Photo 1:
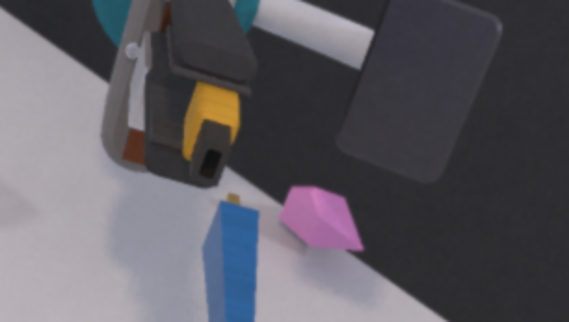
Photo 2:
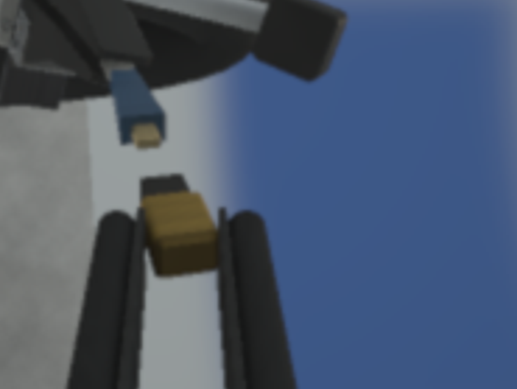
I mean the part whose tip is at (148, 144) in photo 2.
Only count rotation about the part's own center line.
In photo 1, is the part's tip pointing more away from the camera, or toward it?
Away

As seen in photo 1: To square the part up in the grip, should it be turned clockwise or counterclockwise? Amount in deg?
Counterclockwise, 17°

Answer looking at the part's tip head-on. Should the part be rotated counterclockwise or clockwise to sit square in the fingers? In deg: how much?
Clockwise, 17°

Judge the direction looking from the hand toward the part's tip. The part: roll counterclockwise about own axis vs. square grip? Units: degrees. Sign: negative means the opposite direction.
-17

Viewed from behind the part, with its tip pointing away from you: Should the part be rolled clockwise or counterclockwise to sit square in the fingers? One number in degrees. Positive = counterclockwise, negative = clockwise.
+17
